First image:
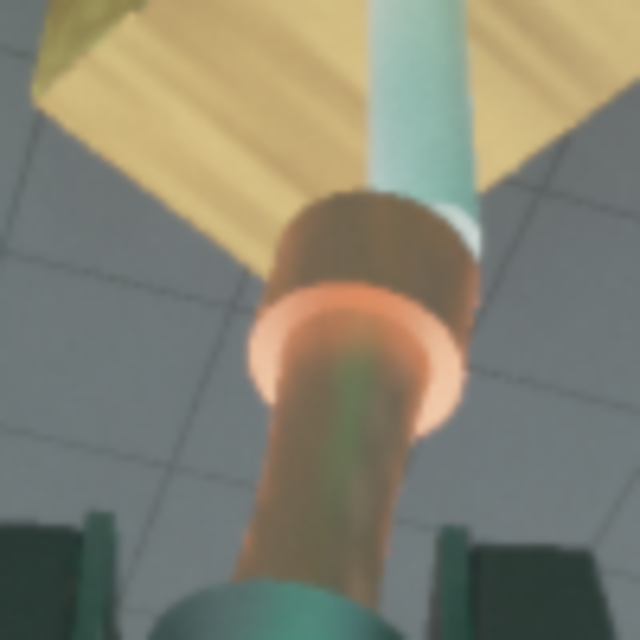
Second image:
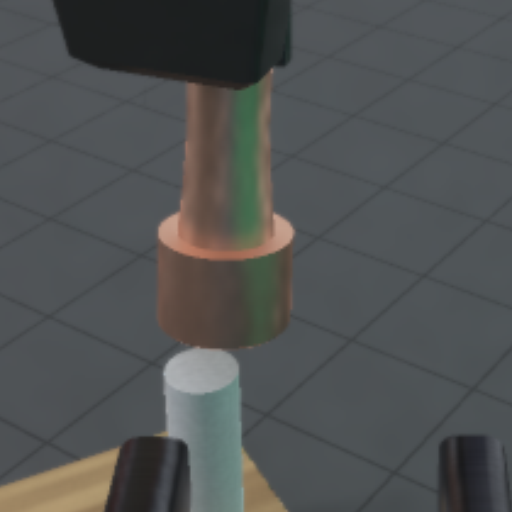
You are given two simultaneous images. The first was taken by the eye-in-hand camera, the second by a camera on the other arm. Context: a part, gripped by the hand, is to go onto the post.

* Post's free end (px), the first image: (424, 243)
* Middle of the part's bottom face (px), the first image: (377, 268)
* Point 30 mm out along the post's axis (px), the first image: (432, 579)
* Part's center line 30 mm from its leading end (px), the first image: (301, 612)
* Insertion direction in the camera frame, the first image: [0.04, -0.74, 0.67]
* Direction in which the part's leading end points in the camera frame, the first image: [0.18, -0.73, 0.66]
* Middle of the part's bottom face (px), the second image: (224, 319)
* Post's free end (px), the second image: (201, 370)
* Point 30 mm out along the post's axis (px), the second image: (187, 99)
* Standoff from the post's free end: 4.2 mm
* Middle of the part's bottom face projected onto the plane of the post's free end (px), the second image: (225, 353)
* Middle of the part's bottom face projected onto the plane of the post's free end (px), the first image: (377, 227)
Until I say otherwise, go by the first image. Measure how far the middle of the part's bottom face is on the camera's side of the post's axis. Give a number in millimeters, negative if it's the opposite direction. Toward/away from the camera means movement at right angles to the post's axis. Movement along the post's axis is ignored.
+1.5
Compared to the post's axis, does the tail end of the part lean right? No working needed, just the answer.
No
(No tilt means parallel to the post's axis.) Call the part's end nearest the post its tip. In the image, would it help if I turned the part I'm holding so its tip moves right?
No
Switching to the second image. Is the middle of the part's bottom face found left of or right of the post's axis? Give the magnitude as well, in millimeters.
Right, 2.5 mm
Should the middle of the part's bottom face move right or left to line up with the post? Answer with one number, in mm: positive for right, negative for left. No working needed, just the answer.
-2.5
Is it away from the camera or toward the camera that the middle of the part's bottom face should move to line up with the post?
Toward
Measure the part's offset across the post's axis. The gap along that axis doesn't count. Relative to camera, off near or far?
Far
